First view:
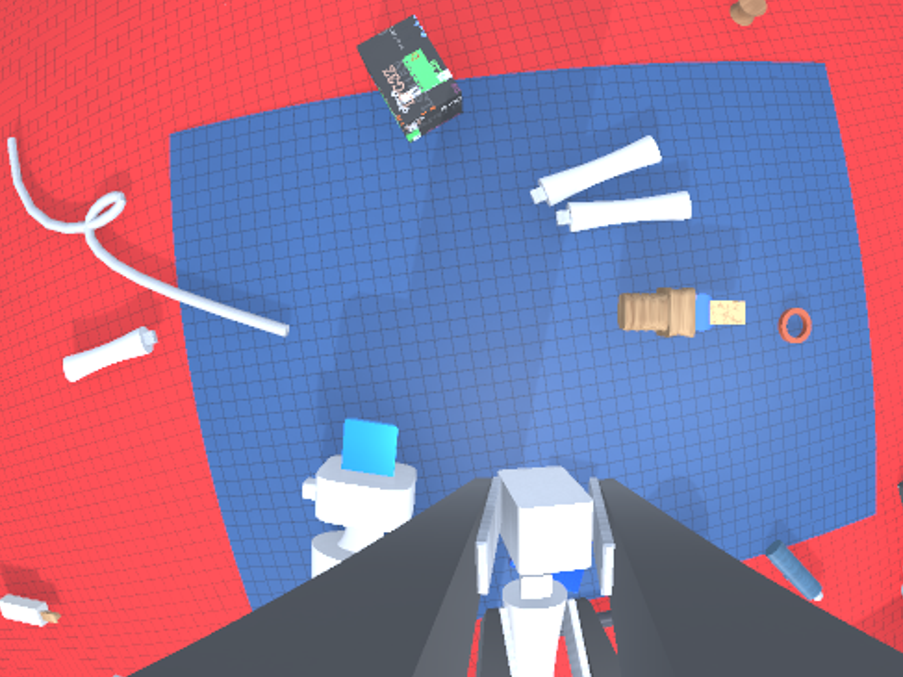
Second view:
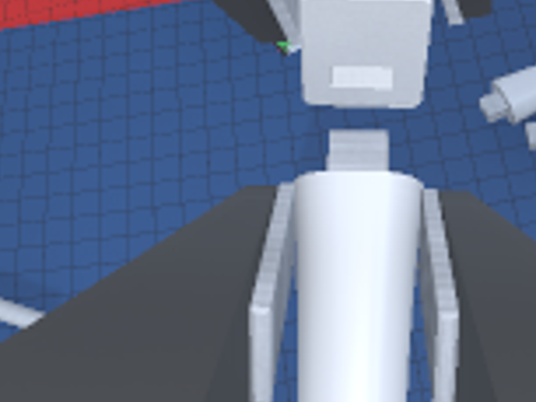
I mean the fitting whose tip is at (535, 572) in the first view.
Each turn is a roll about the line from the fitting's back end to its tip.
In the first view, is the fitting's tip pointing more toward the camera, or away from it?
Toward
